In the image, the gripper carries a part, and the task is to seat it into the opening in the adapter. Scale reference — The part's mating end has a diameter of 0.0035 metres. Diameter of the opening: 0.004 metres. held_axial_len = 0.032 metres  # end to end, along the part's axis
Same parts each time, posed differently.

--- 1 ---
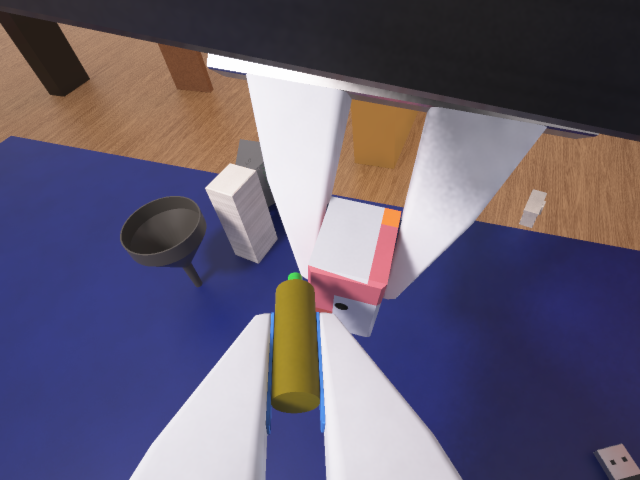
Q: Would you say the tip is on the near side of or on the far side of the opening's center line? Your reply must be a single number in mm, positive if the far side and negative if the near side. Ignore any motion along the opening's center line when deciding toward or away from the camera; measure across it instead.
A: -14.6
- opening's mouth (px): (341, 306)
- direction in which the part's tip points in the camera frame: [-0.05, -0.69, 0.73]
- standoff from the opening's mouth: 3.3 mm

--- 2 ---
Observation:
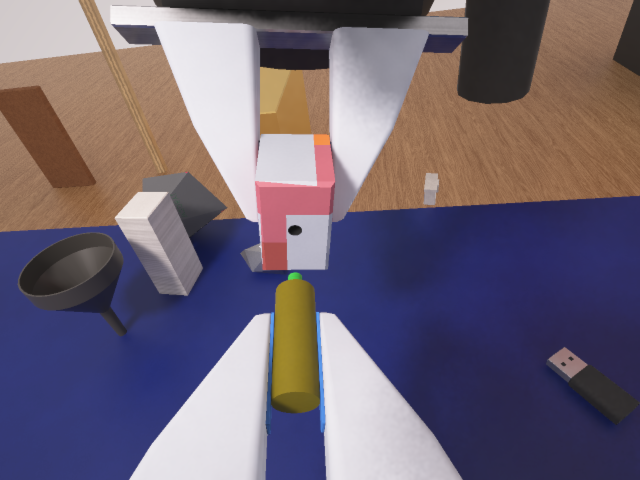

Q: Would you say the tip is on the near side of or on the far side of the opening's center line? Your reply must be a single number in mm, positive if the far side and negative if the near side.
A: 0.0
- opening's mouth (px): (295, 230)
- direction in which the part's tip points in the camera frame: [-0.05, -0.69, 0.73]
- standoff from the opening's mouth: 17.3 mm

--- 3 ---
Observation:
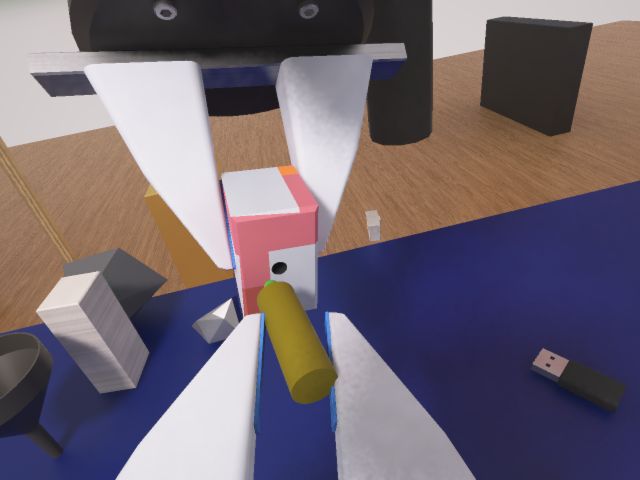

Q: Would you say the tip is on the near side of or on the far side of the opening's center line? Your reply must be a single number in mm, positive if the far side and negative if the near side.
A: 3.0
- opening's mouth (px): (279, 268)
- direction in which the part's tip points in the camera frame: [-0.36, -0.50, 0.79]
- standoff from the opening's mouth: 1.6 mm

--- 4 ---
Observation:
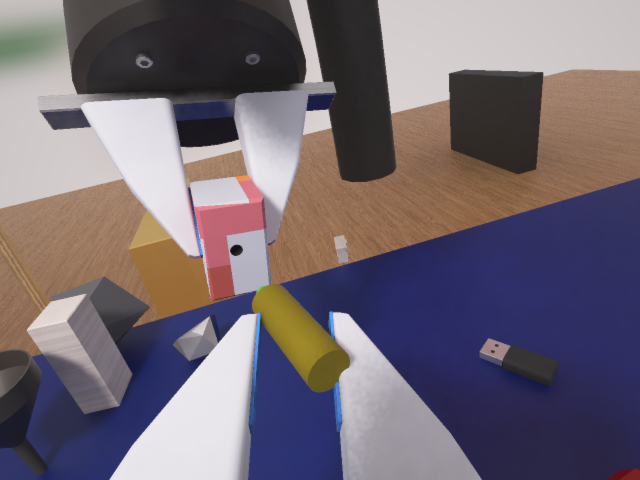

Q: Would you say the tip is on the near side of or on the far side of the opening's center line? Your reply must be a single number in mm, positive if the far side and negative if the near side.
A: -1.8
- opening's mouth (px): (236, 250)
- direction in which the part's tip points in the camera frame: [-0.51, -0.36, 0.78]
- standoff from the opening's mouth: 29.2 mm

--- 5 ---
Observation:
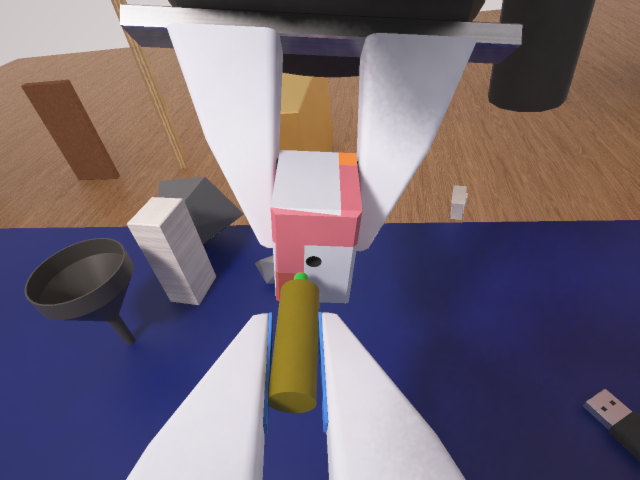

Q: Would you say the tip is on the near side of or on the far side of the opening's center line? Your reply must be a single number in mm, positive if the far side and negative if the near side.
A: 2.8
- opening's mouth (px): (313, 261)
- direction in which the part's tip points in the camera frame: [0.02, -0.69, 0.73]
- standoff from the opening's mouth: 2.7 mm

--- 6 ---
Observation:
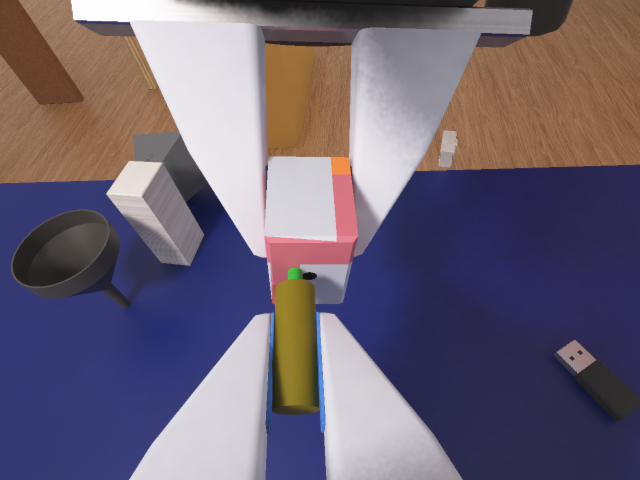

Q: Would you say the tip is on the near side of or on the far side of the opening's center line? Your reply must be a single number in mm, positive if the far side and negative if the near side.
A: -2.8
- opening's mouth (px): (309, 276)
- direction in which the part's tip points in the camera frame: [-0.04, -0.82, 0.57]
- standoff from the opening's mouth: 0.1 mm

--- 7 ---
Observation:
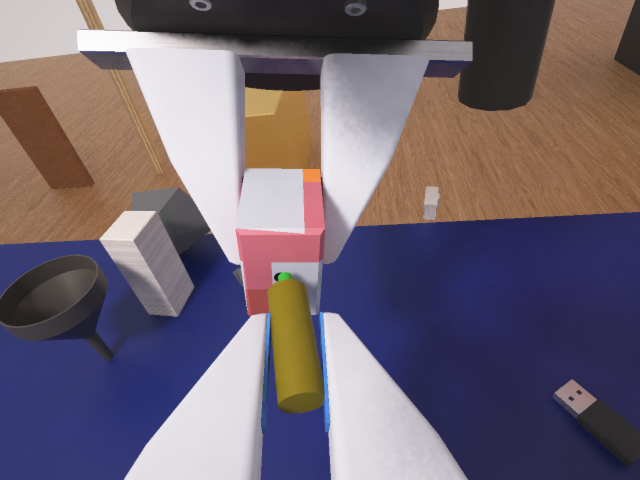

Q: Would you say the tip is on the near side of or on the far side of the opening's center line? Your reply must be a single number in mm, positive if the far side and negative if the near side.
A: -2.6
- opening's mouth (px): (281, 277)
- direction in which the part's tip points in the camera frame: [-0.17, -0.70, 0.69]
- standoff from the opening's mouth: 1.9 mm

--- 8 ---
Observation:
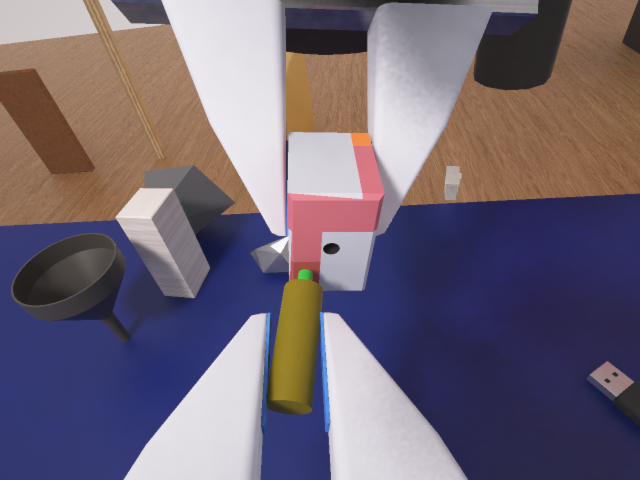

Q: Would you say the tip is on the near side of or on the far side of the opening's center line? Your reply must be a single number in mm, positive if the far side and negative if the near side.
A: 6.3
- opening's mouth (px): (331, 248)
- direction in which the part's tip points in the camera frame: [0.09, -0.77, 0.63]
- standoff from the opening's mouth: 1.8 mm
